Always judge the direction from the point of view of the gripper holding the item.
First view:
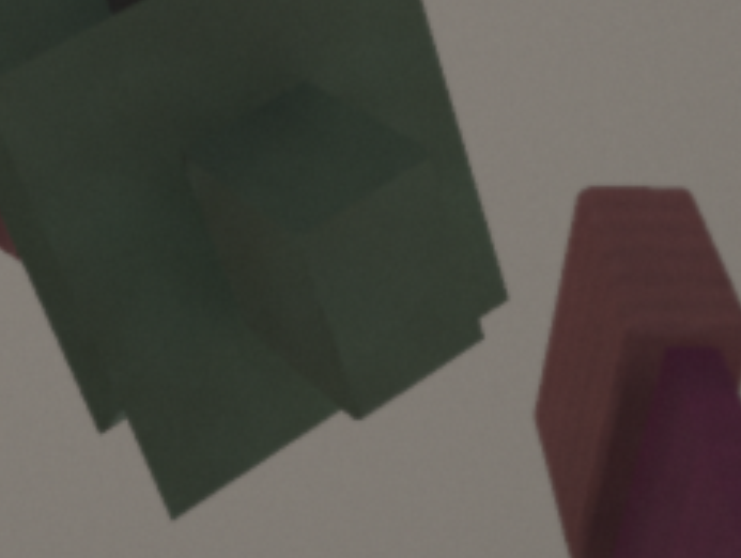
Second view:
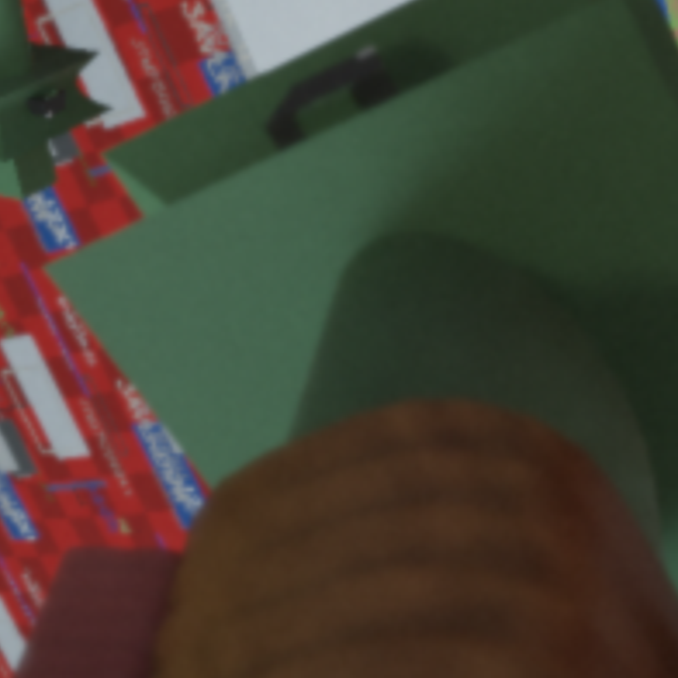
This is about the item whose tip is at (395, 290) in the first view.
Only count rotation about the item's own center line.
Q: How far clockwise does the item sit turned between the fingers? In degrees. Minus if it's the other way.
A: -28
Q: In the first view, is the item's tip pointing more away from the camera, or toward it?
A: toward
